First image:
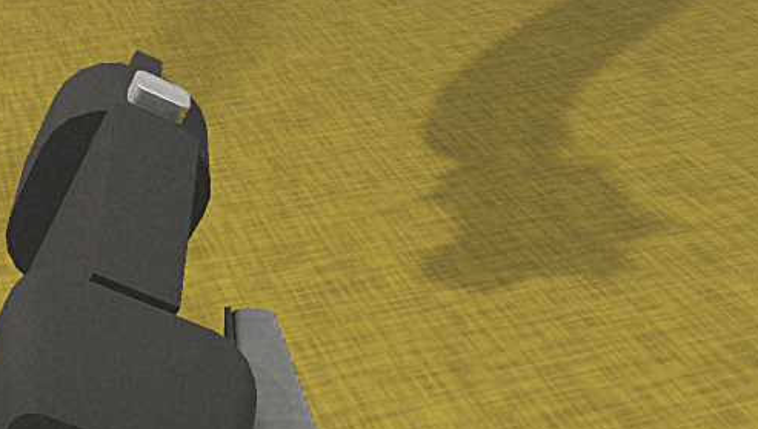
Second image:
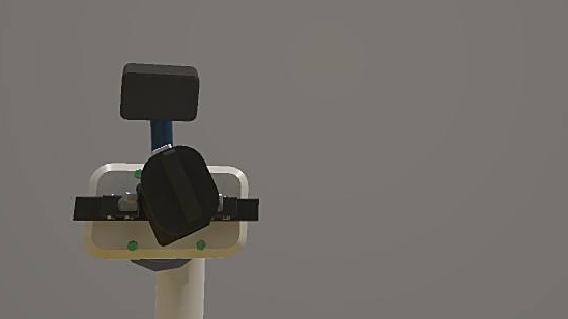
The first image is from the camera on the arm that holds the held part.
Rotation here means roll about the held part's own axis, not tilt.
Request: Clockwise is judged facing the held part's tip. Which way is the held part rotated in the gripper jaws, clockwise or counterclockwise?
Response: counterclockwise
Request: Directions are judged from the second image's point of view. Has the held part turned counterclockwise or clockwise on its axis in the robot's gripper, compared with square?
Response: counterclockwise
